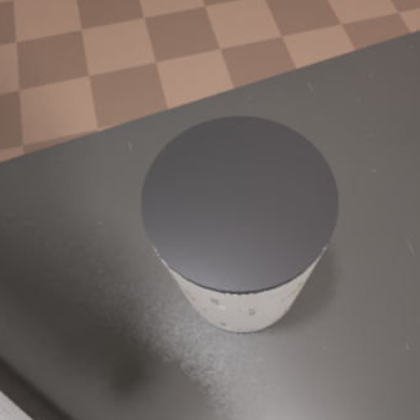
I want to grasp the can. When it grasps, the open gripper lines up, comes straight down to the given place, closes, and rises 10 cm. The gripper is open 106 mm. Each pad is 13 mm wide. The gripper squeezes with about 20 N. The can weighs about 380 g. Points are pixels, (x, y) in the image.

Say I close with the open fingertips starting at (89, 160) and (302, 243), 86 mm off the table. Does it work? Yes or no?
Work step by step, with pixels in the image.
Way in: a finger hits the can at (319, 205).
Answer: No
